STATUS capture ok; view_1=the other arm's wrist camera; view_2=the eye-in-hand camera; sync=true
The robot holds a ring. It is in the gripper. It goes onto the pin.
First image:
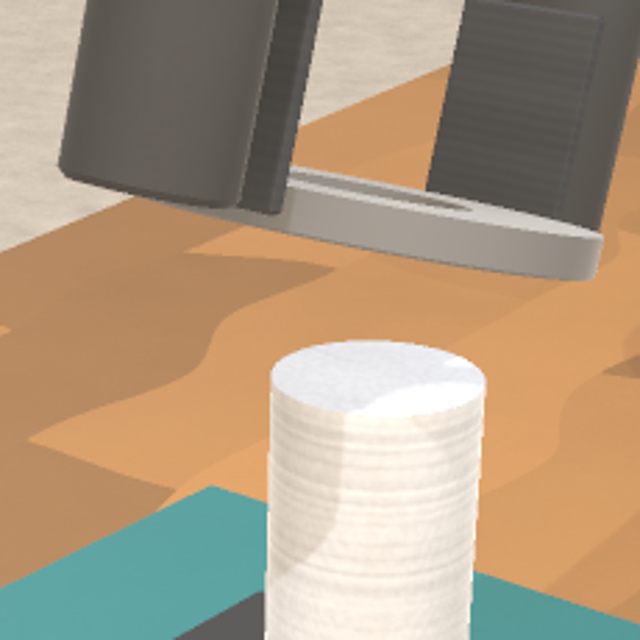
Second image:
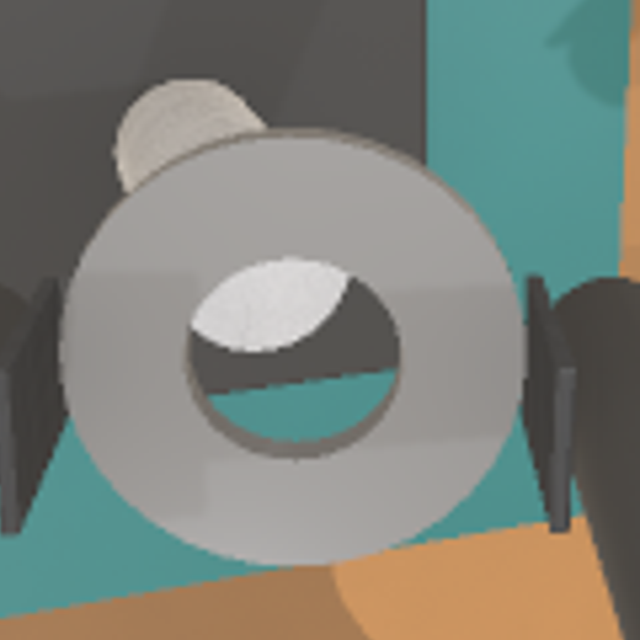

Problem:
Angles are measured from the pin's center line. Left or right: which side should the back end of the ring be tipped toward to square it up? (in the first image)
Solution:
Left
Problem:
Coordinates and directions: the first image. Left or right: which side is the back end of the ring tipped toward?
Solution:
Right
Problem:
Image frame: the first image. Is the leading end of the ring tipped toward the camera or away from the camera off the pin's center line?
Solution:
Toward
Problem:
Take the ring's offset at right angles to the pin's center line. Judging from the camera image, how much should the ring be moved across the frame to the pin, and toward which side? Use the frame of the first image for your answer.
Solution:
3.2 mm toward the right
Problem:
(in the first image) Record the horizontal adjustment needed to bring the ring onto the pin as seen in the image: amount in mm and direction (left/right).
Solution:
3.2 mm right
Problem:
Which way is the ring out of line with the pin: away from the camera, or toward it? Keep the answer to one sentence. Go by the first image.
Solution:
It is out of line away from the camera.
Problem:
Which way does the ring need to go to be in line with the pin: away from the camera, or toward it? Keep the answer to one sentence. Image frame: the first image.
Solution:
It needs to go toward the camera.
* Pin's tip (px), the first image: [377, 376]
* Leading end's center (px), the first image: [350, 229]
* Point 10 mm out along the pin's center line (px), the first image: [382, 278]
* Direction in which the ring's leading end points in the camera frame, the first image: [-0.18, 0.96, 0.21]
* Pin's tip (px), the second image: [262, 265]
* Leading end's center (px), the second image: [295, 345]
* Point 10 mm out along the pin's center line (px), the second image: [283, 297]
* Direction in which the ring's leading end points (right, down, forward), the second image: [-0.02, -0.28, 0.96]
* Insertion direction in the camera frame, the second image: [-0.29, -0.28, 0.92]
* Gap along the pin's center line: 14.1 mm
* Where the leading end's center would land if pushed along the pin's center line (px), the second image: [264, 295]
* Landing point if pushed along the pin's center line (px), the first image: [345, 368]
